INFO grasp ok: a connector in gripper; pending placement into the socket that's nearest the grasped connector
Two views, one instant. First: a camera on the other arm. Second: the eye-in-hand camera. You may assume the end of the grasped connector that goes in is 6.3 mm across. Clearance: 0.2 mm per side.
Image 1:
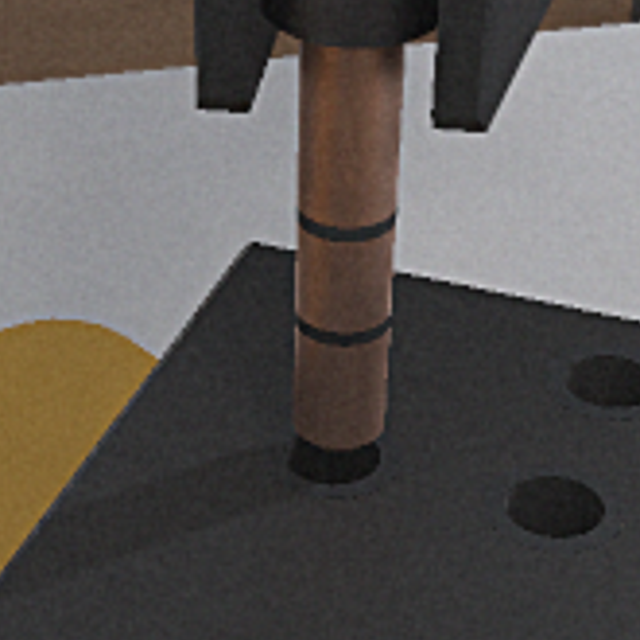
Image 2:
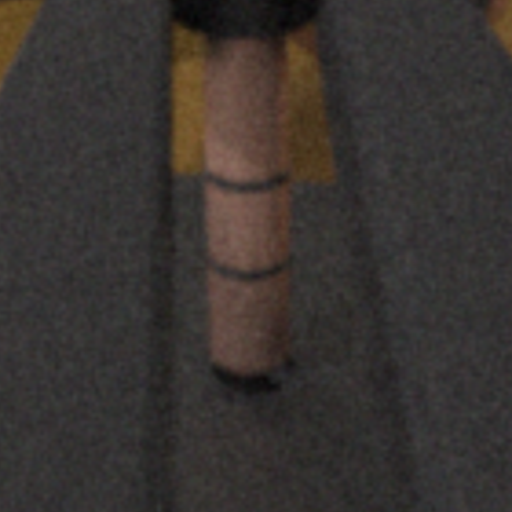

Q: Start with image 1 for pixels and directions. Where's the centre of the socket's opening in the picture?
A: (332, 455)

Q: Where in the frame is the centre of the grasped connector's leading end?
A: (338, 432)

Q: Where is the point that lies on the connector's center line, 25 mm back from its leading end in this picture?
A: (351, 88)

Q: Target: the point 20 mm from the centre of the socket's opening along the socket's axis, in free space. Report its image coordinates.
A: (341, 192)

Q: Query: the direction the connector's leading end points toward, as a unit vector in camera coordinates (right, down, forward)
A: [-0.01, 0.70, 0.71]

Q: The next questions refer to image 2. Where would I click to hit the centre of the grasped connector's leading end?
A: (251, 359)

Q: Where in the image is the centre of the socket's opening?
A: (254, 369)

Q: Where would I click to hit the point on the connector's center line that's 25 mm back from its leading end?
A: (246, 71)

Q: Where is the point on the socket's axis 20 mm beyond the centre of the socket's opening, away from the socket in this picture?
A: (250, 144)

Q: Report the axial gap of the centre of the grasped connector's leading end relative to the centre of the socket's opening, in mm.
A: 1.4 mm

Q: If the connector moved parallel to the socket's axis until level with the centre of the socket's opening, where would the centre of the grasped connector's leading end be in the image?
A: (251, 375)

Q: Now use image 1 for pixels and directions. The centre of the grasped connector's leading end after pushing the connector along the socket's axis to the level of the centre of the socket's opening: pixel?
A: (337, 449)

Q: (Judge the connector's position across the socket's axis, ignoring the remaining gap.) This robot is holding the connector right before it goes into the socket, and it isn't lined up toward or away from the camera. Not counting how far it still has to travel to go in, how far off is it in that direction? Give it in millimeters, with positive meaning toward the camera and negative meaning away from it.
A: -0.7 mm

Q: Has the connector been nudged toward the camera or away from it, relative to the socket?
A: Away from it

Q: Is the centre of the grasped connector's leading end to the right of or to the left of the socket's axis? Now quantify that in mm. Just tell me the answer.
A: Right, 0.4 mm

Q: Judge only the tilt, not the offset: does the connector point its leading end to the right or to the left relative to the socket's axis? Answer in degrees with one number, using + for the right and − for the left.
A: 0
